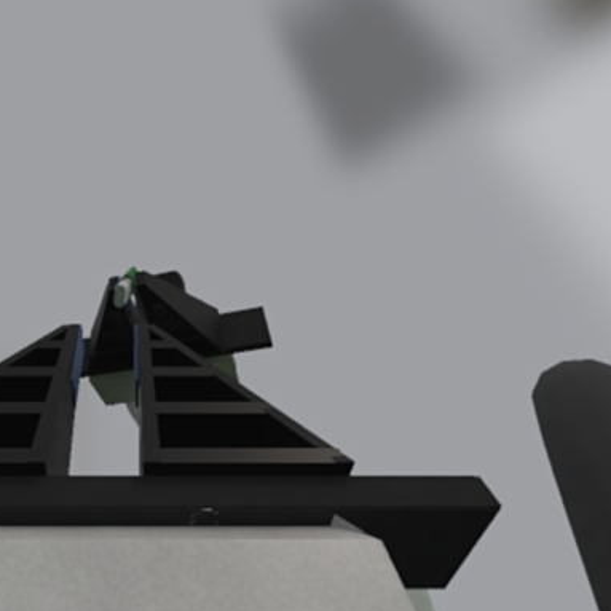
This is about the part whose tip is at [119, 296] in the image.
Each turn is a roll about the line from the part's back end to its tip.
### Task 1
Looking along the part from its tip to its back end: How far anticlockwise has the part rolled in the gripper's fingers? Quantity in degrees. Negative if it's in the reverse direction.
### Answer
-18.9

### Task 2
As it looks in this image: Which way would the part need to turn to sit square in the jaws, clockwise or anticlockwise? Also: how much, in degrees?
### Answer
18.9° anticlockwise

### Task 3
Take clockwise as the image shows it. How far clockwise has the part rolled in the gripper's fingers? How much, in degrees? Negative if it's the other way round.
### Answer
18.9
